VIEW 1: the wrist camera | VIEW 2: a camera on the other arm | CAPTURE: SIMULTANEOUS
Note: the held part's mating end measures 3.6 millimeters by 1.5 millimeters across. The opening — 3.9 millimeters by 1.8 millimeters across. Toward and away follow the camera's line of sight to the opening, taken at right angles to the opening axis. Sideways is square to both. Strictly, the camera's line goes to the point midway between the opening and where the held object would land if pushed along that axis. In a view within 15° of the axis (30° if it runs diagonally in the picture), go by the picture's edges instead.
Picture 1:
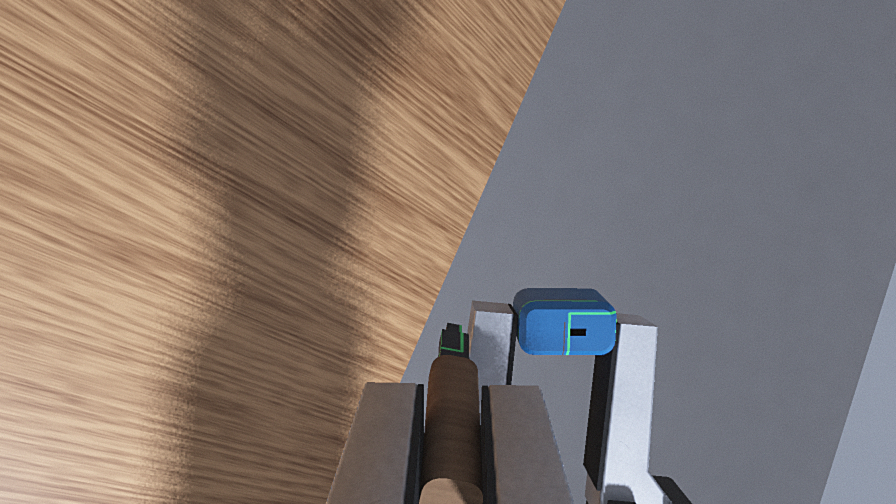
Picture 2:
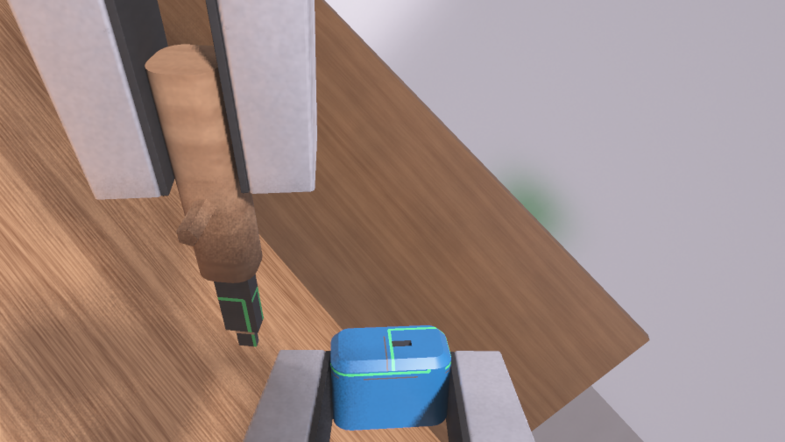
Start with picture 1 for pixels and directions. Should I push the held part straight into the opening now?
Not yet. Swing the held part's rear end 6° to the right and 11° toward the viewer, pivoting on its tip. Turn it 11° anticlockwise, as seen from its rear end. Move the held part 27.1 mm to the right and 12.4 mm away from the viewer. Then slide it straight in.

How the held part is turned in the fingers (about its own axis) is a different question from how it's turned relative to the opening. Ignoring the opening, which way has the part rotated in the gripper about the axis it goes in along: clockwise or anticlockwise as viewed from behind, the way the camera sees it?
clockwise

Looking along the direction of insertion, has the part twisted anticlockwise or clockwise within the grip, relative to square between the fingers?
clockwise
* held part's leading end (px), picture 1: [454, 326]
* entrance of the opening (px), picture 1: [578, 332]
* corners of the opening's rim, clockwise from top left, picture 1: [570, 328], [586, 328], [586, 335], [569, 335]
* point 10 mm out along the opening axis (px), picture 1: [586, 344]
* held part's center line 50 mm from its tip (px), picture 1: [451, 467]
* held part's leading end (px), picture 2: [249, 343]
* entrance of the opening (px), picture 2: [401, 343]
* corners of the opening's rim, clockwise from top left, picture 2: [391, 341], [411, 340], [412, 345], [392, 346]
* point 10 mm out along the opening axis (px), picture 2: [402, 300]
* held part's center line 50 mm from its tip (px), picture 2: [199, 114]
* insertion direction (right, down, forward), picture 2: [-0.02, 0.90, 0.44]
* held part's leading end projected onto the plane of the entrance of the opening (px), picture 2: [249, 344]
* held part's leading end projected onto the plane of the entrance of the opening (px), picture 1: [453, 325]
